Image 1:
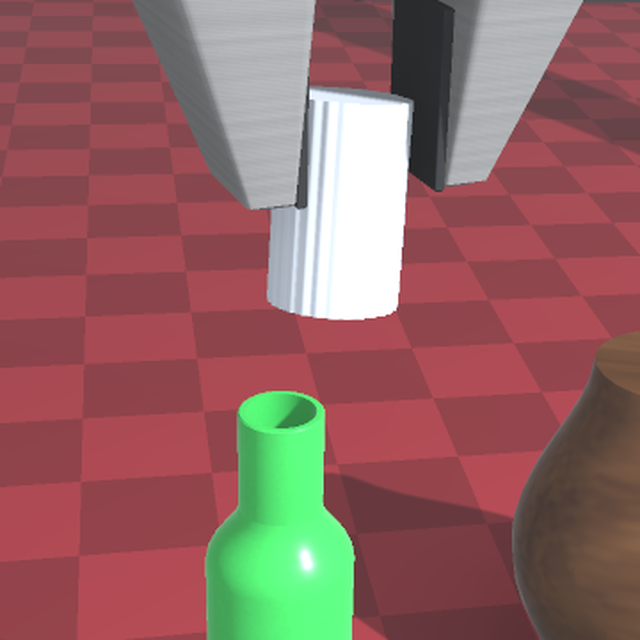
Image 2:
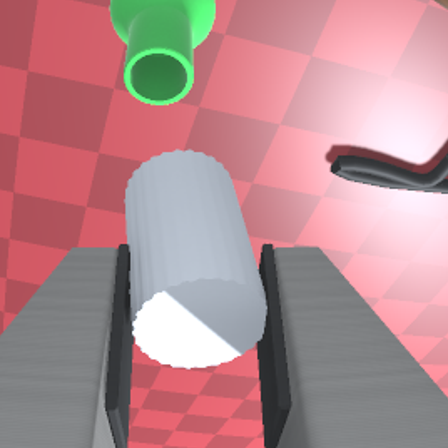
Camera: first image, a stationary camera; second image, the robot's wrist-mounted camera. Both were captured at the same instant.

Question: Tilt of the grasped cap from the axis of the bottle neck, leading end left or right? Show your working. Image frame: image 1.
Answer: Leading end at (332, 301)
20 mm back along its center line: (341, 164)
If it were straight, that would be at (335, 170)
The difference has a component of 6.6 px right
At about 7.2 px/mm, that's 6.6 / 7.2 = 0.9 mm
Its tail end leans asin(0.9 / 20) = 3° that way, so its leading end points left
Final answer: left

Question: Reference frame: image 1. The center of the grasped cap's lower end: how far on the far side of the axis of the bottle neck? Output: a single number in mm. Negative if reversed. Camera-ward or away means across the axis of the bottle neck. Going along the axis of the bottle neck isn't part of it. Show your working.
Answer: Image 1: leading end at (332, 301), bottle neck at (281, 410)
Image 2: leading end at (179, 195), bottle neck at (158, 77)
Let g be the gap along the axis, d the offset away from image 1's camera, and s the offset to the right in image 1
s ≈ 7.4 mm
In image 1 it looks 15.7 mm out along the axis: 0.87 g + 0.49 d - 0.01 s = 15.7
In image 2 it looks 19.9 mm out along the axis: 0.57 g - 0.78 d + 0.26 s = 19.9
Solving: g = 22.0 mm, d = -6.9 mm
Final answer: -6.9

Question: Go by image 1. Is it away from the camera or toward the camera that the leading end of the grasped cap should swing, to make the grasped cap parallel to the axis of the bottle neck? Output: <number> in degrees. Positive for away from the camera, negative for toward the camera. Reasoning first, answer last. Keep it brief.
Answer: If it were straight, the grasped cap would be seen about 65° from end-on
It's seen about 75° from end-on
Its tail end leans 75 - 65 = 10° away from the camera, so its leading end points toward the camera
Final answer: 10
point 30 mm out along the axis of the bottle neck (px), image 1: (282, 230)
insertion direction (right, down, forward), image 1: [-0.06, 0.91, 0.42]
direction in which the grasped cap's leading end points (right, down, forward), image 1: [-0.09, 0.96, 0.25]
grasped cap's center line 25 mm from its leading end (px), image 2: (197, 301)
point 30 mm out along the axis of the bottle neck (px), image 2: (152, 189)
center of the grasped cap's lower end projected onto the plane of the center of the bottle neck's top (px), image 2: (180, 116)
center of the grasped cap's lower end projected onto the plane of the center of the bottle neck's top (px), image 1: (329, 434)

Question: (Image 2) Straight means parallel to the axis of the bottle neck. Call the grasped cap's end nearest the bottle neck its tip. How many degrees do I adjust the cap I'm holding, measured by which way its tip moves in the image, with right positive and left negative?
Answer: 6°

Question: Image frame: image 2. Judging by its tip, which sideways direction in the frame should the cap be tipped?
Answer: Right
